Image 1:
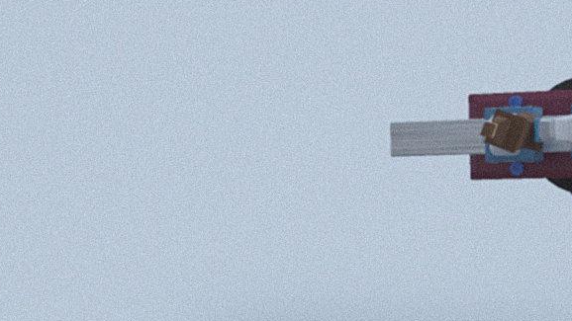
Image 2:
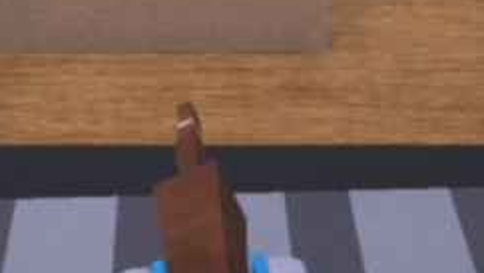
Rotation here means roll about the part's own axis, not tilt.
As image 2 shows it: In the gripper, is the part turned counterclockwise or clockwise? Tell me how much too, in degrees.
Counterclockwise, 22°

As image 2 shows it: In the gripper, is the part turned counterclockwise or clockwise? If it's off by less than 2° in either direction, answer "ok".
Counterclockwise

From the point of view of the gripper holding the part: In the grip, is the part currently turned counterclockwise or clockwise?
Counterclockwise
